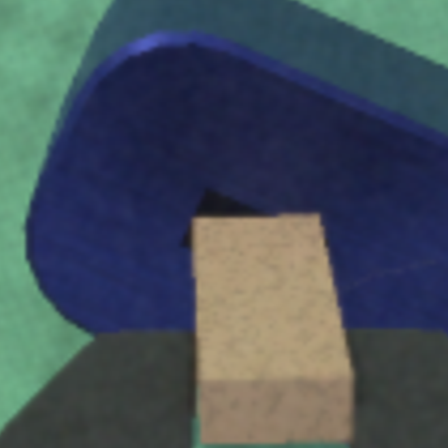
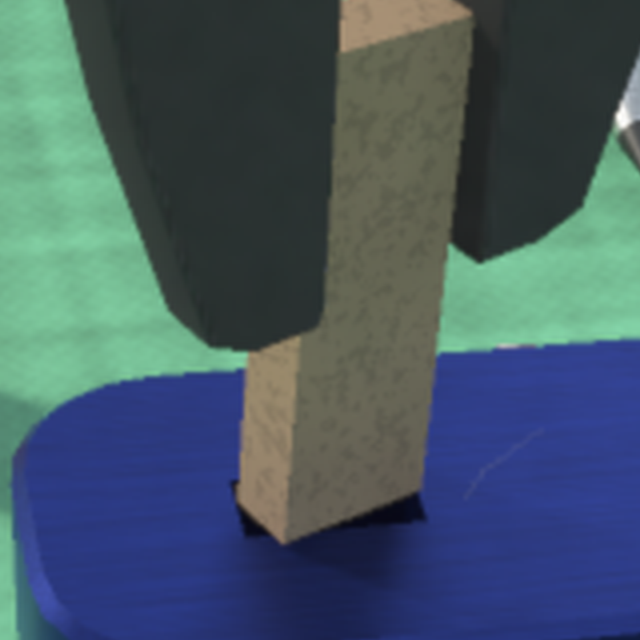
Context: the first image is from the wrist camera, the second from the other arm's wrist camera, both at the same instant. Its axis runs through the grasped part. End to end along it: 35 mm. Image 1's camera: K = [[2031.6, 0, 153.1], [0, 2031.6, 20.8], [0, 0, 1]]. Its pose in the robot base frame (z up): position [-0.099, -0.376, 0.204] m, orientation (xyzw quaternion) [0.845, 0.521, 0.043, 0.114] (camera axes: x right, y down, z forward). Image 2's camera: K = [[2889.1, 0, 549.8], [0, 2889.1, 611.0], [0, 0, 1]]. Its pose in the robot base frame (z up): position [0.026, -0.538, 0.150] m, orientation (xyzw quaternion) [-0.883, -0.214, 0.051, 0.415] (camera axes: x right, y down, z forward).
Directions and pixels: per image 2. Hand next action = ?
Turn the grasped part 25° clockwise, as seen from its rear end. Then push it straight in.
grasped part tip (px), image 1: [256, 243]
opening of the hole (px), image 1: [254, 243]
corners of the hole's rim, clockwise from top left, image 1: [206, 187], [330, 240], [301, 298], [179, 245]
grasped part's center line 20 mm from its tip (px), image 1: [266, 329]
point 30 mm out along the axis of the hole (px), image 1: [255, 377]
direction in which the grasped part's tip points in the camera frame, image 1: [0.01, -0.24, 0.97]
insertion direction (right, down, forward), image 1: [0.05, -0.24, 0.97]
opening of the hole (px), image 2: [328, 501]
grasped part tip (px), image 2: [330, 495]
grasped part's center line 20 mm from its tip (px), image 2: [353, 240]
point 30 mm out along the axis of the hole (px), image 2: [347, 109]
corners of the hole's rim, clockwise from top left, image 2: [229, 480], [408, 465], [428, 521], [244, 538]
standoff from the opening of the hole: 0.4 mm
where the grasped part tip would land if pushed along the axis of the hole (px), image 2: [330, 499]
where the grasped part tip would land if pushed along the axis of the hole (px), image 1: [256, 242]
